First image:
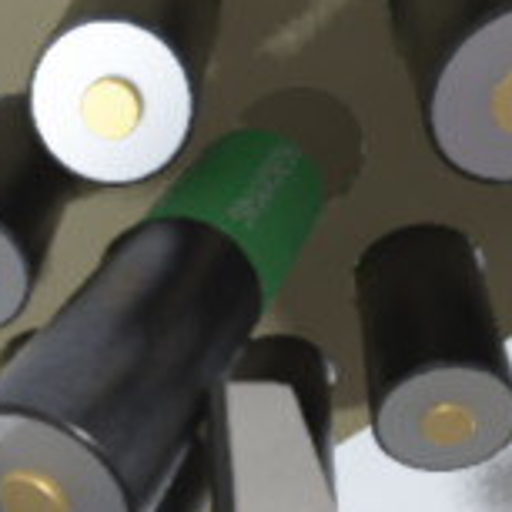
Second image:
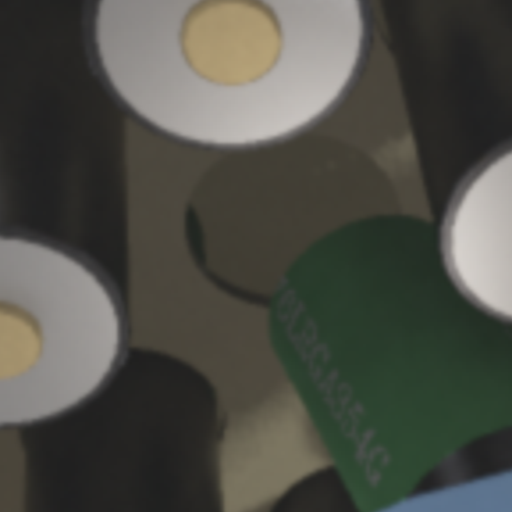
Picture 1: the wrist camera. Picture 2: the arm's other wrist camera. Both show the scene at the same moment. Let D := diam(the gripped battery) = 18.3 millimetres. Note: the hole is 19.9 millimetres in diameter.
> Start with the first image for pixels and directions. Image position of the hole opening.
[292, 156]

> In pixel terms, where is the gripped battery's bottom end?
[252, 195]

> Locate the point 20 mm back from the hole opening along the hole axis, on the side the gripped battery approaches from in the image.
[293, 220]

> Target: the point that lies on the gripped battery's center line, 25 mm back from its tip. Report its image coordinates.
[192, 279]

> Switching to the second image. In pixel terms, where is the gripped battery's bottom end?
[366, 299]

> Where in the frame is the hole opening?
[293, 224]

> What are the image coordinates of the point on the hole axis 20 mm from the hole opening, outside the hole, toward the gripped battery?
[313, 364]

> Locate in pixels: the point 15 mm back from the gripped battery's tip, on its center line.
[433, 407]

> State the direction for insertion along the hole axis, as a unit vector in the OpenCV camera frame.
[-0.19, -0.62, 0.76]

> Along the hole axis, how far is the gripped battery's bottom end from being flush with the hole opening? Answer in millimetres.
12.7 mm

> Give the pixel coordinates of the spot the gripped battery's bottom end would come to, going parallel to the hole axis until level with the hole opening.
[351, 213]

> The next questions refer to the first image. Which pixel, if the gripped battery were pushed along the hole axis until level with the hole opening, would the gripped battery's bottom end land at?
[255, 157]

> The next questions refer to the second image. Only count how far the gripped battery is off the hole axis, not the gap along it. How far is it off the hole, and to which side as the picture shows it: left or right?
5.3 mm to the right

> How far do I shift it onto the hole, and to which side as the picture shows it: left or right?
5.3 mm to the left

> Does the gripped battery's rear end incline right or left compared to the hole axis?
Right

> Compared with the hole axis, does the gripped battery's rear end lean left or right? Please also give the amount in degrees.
15° right

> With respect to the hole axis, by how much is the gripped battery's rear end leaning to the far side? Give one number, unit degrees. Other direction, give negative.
2
